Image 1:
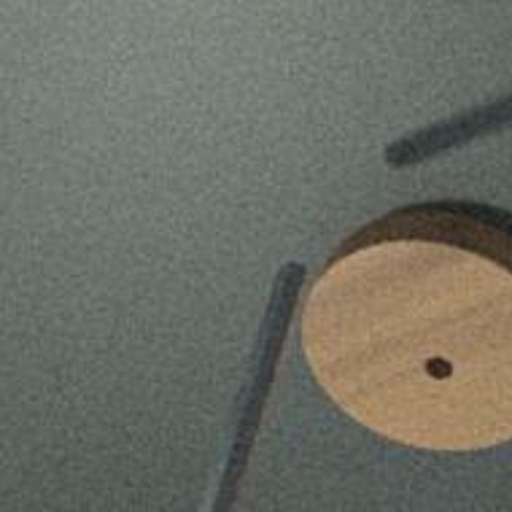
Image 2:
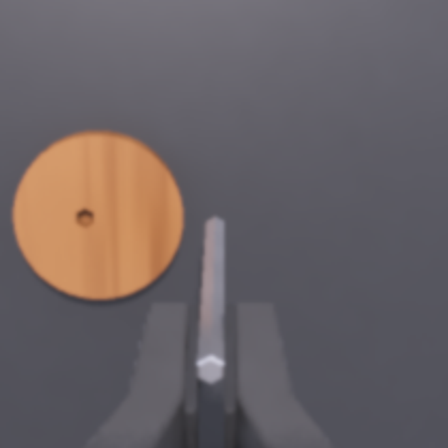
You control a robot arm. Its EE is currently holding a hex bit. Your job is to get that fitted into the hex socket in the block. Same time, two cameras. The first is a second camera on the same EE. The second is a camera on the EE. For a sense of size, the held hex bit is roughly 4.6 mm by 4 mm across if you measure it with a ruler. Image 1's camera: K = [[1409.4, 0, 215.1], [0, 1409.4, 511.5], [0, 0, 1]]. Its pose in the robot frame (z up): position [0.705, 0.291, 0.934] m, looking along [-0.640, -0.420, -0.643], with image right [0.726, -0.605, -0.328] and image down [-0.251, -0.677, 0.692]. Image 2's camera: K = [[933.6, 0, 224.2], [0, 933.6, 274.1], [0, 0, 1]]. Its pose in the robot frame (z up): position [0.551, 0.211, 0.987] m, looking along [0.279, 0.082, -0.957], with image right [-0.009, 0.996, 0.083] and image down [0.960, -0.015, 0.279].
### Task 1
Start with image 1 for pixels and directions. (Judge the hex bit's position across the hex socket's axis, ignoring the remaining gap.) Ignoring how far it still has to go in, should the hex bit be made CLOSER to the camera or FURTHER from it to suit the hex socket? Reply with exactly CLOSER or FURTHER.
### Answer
FURTHER

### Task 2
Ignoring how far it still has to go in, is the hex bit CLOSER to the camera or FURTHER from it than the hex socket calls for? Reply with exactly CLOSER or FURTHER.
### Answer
CLOSER

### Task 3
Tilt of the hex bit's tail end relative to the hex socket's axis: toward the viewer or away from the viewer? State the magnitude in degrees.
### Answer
0 deg

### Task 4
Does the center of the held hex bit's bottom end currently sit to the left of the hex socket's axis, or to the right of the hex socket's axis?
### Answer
left

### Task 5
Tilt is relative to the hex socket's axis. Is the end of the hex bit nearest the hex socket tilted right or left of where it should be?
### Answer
left
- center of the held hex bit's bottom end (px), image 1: (294, 273)
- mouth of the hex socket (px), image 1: (438, 368)
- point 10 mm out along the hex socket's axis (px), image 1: (423, 411)
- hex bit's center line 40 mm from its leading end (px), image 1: (227, 485)
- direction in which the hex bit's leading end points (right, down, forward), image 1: [0.23, -0.73, 0.64]
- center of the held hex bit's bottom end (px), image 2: (215, 226)
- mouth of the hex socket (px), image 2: (84, 218)
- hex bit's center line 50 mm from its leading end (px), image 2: (212, 309)
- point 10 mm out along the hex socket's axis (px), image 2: (82, 228)
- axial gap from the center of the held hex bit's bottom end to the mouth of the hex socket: 13.0 mm
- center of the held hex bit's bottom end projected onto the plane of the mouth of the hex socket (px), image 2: (211, 213)
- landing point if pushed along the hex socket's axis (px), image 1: (321, 219)
